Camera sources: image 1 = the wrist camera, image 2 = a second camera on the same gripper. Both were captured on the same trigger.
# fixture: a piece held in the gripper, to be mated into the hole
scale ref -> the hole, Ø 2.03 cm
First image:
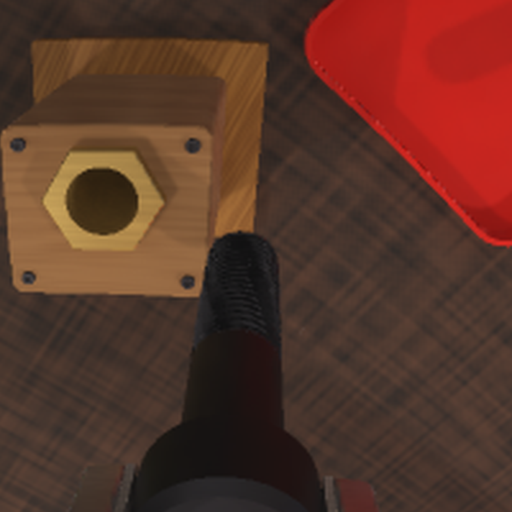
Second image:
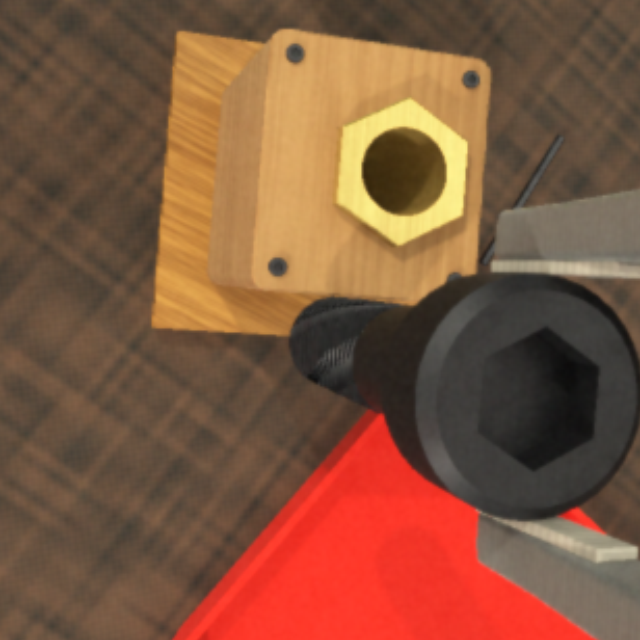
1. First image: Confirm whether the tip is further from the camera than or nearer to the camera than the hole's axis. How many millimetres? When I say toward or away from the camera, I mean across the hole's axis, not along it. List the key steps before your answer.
The first image: tip at [242, 262], hole at [101, 201]
The second image: tip at [332, 341], hole at [404, 171]
Let g be the gap along the axis, d the offset away from the first image's camera, and s the offset to the right in the first image
s ≈ 41.5 mm
In the first image it looks -3.9 mm out along the axis: 0.37 g + 0.89 d - 0.25 s = -3.9
In the second image it looks -25.3 mm out along the axis: 0.29 g - 0.79 d - 0.54 s = -25.3
Solving: g = 4.6 mm, d = 5.4 mm
Answer: Further, 5.4 mm

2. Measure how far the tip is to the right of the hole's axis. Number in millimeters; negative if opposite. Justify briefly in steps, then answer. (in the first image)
Tip at [242, 262], hole at [101, 201]
Gap along the axis ≈ 4.5 mm
Pushed straight in, it lands at [242, 256]
Its miss has a component of 151.1 px to the right
Scale that way ≈ 3.64 px/mm
Offset = 151.1 / 3.64 = 41.5 mm
Answer: 41.5
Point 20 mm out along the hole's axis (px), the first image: [87, 227]
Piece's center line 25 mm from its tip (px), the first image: [239, 302]
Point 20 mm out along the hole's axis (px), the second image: [431, 164]
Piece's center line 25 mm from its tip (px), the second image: [360, 349]
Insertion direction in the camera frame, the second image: [-0.35, 0.00, 0.94]
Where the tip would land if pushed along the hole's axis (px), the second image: [327, 340]

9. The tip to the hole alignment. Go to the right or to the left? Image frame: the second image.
Right
